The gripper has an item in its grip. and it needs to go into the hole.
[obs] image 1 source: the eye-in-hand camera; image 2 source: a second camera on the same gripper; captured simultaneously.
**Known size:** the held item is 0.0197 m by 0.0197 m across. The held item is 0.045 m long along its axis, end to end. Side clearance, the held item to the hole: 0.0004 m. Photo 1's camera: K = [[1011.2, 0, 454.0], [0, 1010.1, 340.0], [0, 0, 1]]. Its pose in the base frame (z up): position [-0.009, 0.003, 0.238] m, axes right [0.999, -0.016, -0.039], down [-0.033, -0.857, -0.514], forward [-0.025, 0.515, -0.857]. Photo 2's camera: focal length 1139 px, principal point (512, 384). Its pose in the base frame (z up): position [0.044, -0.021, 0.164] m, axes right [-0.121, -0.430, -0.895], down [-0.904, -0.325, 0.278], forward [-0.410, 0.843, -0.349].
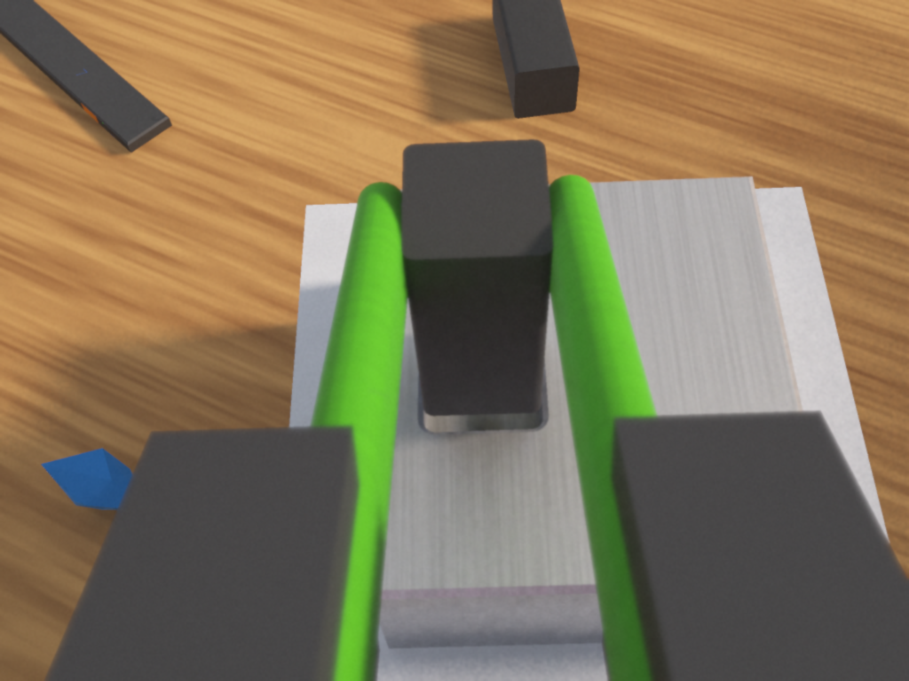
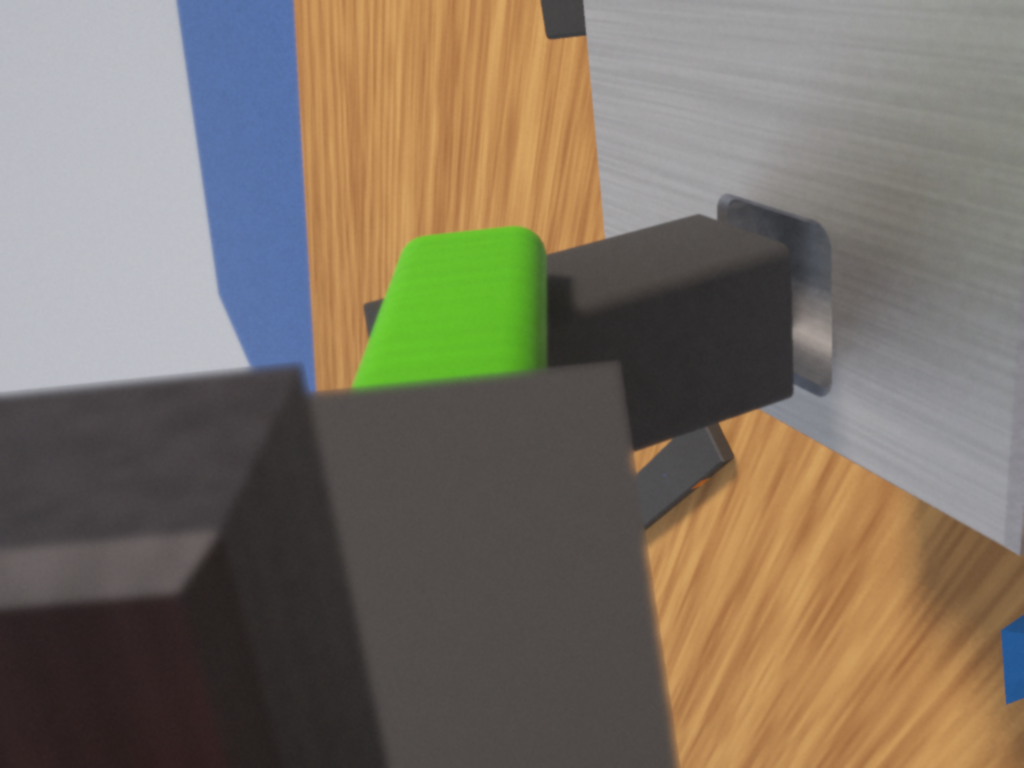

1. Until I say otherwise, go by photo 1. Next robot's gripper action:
It's lined up and straight, so slide it straight in.
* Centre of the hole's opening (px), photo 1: (481, 375)
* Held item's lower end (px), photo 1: (480, 363)
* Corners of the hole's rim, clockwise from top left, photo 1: (423, 327), (537, 324), (544, 426), (423, 430)
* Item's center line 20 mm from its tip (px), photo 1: (478, 299)
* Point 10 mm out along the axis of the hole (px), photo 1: (480, 346)
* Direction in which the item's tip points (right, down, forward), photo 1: [0.04, 0.51, 0.86]
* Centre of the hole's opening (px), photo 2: (772, 293)
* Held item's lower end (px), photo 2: (741, 303)
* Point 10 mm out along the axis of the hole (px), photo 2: (705, 313)
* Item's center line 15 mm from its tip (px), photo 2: (637, 335)
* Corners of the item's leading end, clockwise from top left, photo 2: (692, 211), (790, 245), (794, 402), (700, 352)
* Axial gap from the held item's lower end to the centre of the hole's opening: 5 mm
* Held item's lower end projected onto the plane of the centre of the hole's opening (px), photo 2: (773, 294)
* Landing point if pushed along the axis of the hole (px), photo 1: (481, 376)
